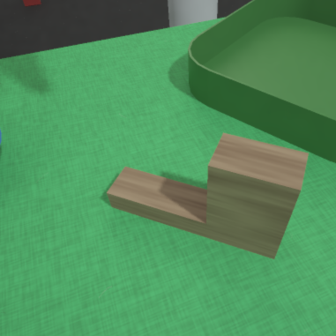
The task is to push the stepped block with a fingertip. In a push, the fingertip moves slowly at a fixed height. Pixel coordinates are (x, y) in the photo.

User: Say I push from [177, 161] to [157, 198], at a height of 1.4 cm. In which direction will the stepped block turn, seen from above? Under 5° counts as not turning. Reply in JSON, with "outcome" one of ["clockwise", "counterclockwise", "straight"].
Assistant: {"outcome": "counterclockwise"}
